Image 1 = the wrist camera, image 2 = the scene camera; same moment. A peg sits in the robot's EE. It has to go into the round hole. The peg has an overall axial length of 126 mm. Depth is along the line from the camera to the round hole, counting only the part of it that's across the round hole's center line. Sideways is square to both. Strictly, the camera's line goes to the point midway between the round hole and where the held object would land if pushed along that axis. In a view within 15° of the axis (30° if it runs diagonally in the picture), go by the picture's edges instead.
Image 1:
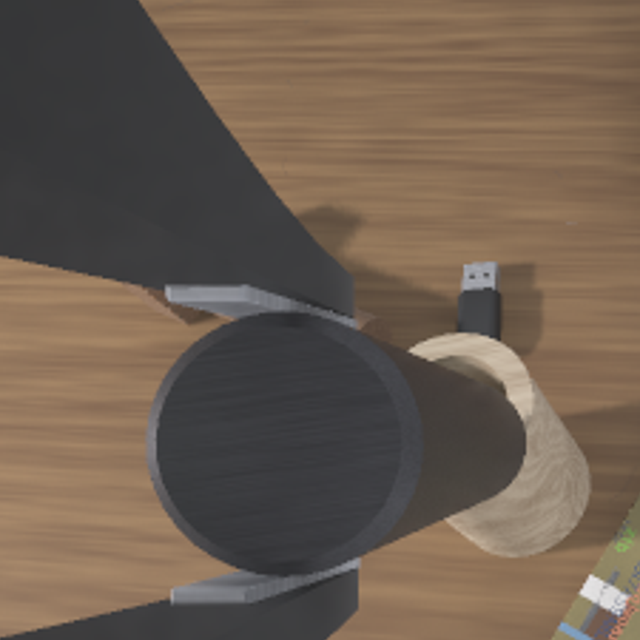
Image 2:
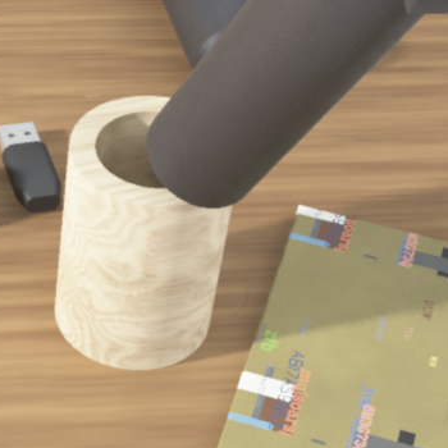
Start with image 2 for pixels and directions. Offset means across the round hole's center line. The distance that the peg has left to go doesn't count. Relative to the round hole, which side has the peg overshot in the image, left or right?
Right
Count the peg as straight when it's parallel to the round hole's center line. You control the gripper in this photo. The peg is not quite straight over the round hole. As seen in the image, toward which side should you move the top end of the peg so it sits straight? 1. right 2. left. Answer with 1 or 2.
2
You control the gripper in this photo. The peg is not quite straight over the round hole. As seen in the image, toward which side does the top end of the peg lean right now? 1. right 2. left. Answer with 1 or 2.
1
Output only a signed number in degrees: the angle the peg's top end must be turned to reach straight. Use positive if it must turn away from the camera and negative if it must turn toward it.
17.7
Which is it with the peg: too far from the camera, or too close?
Too close to the camera, 8.7 mm.
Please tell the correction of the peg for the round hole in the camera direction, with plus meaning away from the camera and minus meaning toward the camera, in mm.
+8.7 mm
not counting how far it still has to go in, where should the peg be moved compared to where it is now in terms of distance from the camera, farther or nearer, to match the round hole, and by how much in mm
farther, 8.7 mm
